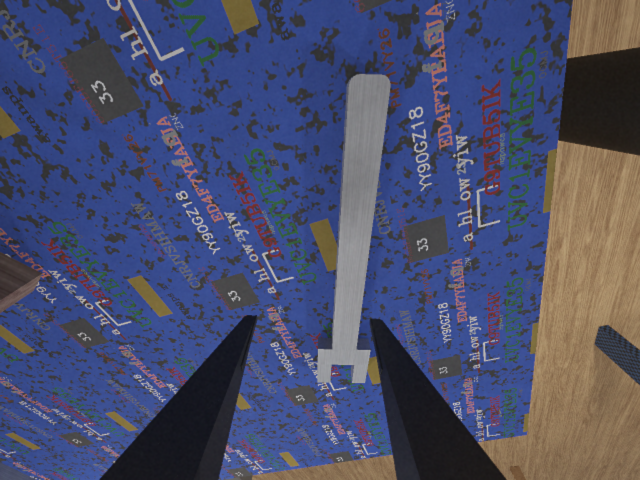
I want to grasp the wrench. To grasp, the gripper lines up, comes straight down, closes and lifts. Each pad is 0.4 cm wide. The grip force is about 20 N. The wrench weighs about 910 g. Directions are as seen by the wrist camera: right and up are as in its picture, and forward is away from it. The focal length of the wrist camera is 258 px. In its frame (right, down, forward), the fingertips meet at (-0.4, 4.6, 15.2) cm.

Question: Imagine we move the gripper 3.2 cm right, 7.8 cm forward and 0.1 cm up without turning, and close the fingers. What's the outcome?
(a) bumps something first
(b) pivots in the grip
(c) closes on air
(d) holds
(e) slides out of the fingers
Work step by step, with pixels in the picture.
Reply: Open fingertips: (314, 290) and (388, 292)
Their height above the table: 1.1 cm
Way in: clear.
The fingers overlap it by 0.3 cm from their tips.
Width at the pads: 2.4 cm
Once gripped, the pads press on it head-on.
Weight: about 910 g
Center of mass: (349, 285), 0.3 cm horizontally from the middle of where it's gripped
The pads can hold that.
Answer: d

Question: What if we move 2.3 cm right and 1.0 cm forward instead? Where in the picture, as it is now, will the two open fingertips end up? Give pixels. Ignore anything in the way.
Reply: (297, 312) and (402, 315)

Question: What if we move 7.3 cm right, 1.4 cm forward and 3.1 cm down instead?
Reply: (375, 359) and (477, 361)

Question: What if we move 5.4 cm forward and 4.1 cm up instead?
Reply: (273, 245) and (356, 247)

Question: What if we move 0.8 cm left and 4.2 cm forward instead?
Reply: (260, 300) and (348, 303)
